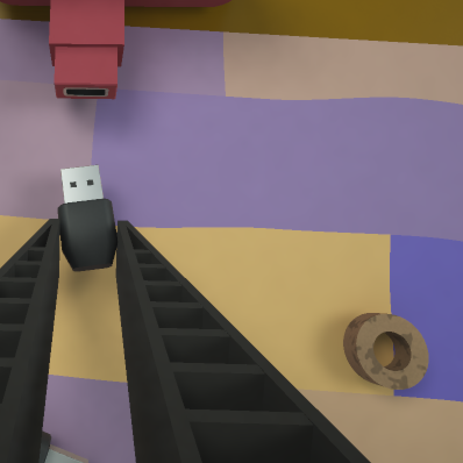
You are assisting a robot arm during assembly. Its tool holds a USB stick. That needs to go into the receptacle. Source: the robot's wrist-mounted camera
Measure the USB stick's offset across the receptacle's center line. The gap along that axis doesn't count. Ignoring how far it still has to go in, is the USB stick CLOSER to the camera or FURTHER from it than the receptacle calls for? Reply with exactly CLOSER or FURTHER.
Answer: FURTHER

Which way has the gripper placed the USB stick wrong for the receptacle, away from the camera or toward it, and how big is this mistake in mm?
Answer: Away from the camera, 3 mm.

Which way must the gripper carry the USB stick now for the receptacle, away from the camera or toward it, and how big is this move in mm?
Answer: Toward the camera, 3 mm.

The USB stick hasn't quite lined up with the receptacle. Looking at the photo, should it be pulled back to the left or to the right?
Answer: It should be pulled back to the right.

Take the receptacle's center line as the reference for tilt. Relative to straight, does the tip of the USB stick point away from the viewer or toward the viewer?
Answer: away

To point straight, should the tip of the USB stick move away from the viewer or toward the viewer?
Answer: toward

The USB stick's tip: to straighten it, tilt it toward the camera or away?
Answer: Toward, by 8°.

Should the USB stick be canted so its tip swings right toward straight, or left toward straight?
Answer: Right

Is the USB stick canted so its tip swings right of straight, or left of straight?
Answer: Left
